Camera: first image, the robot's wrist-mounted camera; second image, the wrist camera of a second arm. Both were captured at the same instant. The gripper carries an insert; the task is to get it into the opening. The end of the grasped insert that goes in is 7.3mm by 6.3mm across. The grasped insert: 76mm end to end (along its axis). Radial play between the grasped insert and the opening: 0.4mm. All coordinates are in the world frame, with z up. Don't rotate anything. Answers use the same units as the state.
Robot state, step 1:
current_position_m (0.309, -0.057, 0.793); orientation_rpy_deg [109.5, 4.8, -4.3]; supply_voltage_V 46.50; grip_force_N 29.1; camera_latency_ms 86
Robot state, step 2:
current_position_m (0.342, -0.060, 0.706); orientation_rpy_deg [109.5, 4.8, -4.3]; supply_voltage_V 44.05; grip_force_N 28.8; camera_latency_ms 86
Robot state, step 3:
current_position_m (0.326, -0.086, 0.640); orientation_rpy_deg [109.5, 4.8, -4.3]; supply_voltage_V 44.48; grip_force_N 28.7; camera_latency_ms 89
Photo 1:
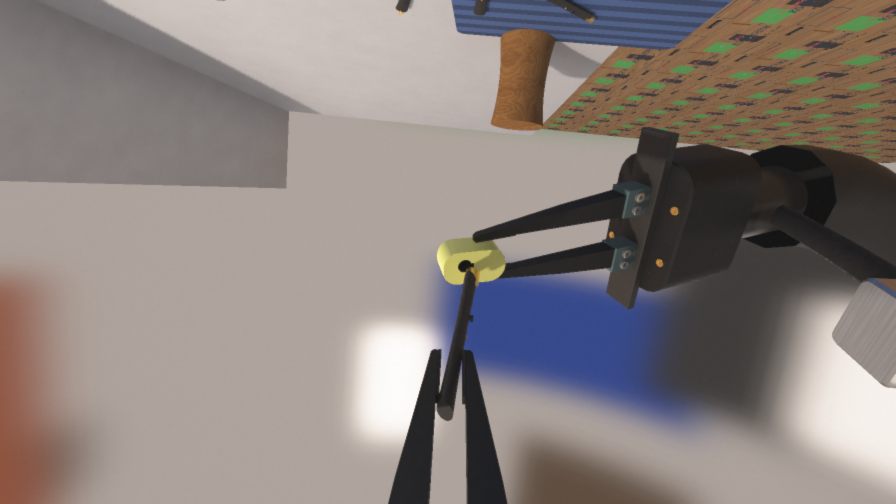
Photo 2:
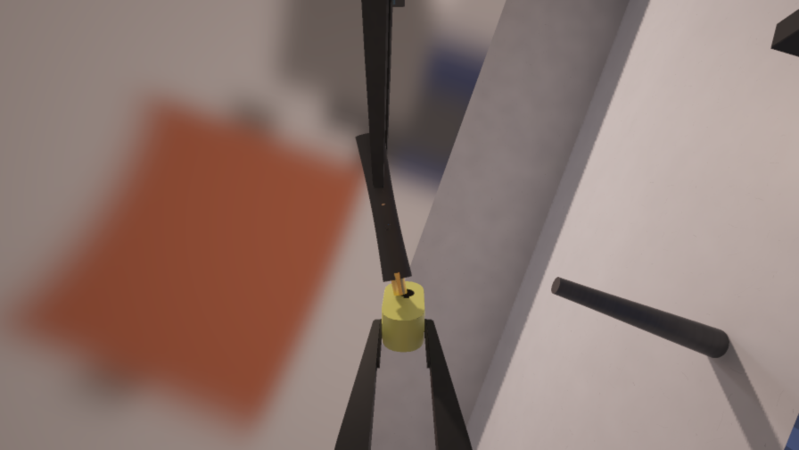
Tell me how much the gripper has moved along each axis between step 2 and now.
(-0.016, -0.026, -0.066)

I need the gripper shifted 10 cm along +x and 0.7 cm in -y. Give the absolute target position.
(0.426, -0.093, 0.640)
